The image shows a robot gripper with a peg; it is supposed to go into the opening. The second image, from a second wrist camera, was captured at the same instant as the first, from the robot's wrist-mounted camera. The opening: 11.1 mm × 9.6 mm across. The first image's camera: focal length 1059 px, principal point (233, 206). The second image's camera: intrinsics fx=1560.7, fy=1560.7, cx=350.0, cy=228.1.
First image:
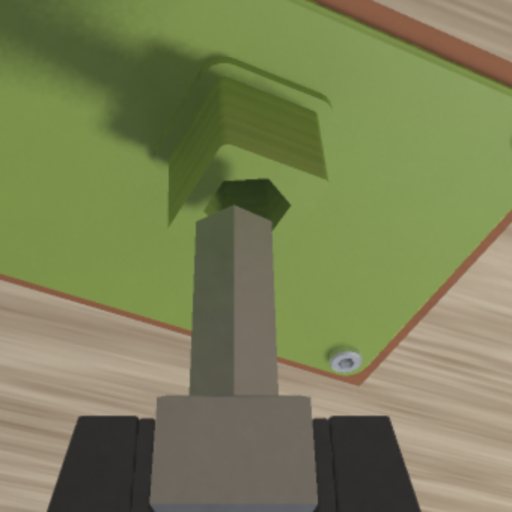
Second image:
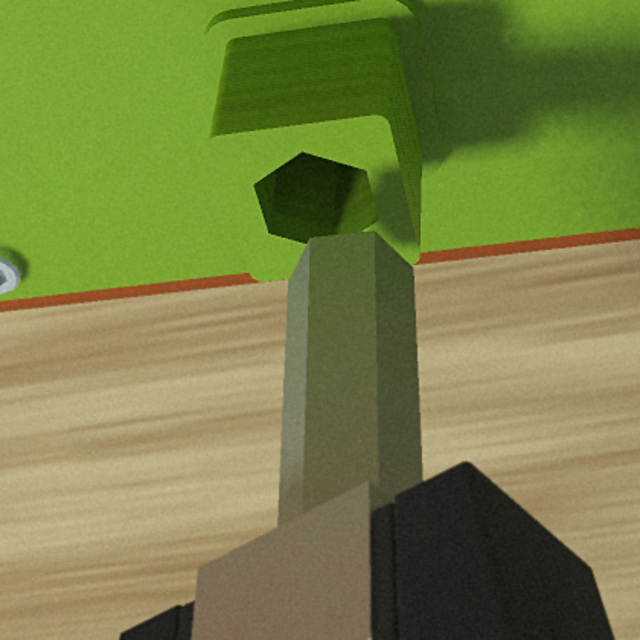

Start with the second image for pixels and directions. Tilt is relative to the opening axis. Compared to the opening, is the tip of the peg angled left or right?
Left.

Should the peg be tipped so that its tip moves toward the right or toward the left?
Its tip should move toward the right.

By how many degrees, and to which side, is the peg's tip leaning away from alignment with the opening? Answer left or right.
3 degrees, left

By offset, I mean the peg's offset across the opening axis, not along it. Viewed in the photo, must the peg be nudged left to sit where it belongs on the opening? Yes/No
Yes
